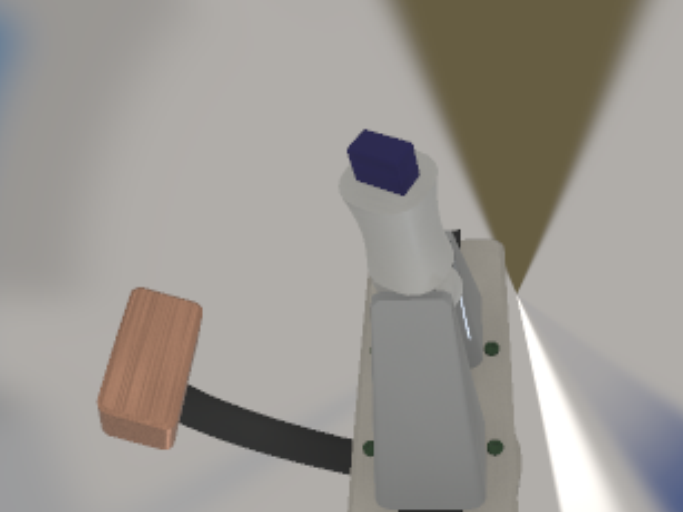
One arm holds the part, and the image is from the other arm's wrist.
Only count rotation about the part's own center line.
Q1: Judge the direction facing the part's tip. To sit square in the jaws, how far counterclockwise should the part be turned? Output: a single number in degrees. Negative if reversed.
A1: 28

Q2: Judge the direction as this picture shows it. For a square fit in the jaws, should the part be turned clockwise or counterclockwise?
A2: Counterclockwise

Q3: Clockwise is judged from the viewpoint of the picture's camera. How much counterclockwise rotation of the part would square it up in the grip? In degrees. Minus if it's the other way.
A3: 28

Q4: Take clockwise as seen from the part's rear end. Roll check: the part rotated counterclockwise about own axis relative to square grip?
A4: Yes
